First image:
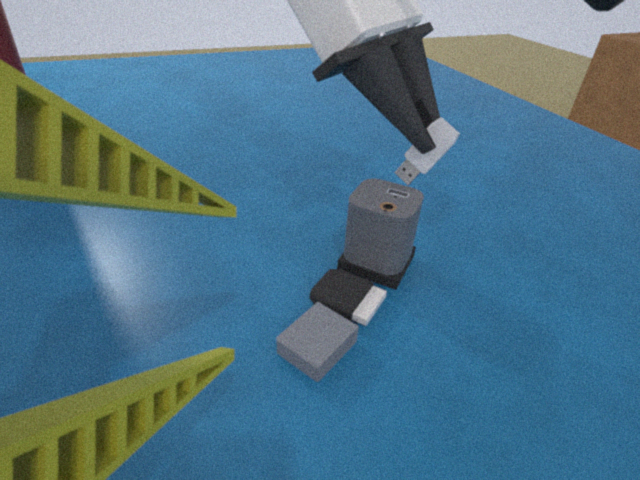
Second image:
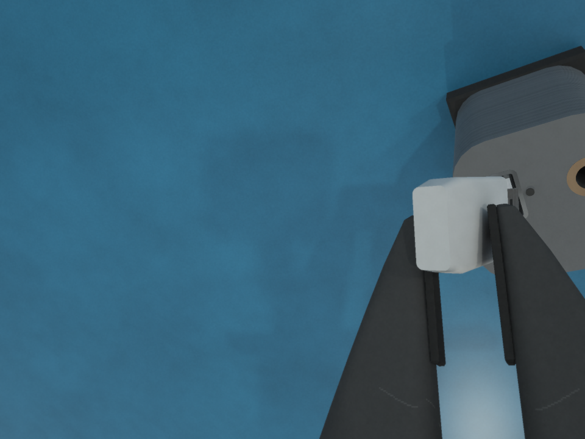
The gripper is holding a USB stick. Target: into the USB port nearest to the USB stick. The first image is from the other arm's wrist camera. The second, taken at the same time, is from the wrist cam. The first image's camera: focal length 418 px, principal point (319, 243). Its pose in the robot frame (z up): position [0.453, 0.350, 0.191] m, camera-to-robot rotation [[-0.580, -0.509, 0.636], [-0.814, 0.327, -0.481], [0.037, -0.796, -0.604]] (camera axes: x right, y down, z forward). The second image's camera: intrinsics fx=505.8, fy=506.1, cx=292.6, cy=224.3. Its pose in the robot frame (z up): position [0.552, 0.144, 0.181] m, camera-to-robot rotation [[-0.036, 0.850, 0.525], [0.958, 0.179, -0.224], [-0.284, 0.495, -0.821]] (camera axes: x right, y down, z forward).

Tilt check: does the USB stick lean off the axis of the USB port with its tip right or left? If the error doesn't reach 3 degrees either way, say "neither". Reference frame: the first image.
left

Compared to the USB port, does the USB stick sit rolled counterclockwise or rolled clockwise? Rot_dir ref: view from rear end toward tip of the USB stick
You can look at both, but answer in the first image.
clockwise

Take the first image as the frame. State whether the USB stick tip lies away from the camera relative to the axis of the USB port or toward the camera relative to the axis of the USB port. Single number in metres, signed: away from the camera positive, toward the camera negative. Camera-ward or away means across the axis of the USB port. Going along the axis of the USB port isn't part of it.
0.000

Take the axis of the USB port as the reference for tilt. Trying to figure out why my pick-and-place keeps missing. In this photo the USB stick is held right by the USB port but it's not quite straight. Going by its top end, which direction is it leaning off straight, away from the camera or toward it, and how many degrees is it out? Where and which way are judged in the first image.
Away from the camera, 9°

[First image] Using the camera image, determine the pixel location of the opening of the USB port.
(397, 193)

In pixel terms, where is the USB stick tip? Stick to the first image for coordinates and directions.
(402, 178)

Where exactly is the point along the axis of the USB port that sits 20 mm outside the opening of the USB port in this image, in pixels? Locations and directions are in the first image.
(402, 165)

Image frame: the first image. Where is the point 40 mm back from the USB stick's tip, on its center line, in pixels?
(447, 128)

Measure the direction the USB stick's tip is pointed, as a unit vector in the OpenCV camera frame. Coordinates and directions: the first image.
[-0.57, 0.66, 0.49]

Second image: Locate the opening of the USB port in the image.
(507, 197)

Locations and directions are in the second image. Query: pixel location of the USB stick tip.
(509, 213)

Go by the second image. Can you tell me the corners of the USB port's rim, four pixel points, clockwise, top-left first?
(491, 178), (511, 173), (524, 215), (504, 219)

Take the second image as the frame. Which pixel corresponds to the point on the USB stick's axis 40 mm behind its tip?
(436, 227)

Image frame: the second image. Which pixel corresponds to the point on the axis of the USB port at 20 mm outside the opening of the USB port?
(513, 237)

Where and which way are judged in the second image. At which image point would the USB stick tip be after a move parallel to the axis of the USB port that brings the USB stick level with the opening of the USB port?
(506, 193)

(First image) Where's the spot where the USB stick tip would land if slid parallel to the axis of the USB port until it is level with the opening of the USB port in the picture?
(399, 193)
